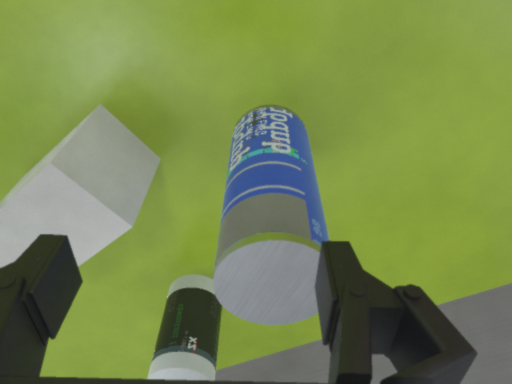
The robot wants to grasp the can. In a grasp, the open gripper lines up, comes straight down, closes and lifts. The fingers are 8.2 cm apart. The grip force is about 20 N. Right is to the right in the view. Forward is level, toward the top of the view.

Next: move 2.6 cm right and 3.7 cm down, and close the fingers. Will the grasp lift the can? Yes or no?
No

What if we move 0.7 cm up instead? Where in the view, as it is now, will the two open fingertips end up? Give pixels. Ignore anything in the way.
(68, 273) and (320, 279)

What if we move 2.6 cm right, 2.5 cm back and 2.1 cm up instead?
(149, 358) and (397, 364)
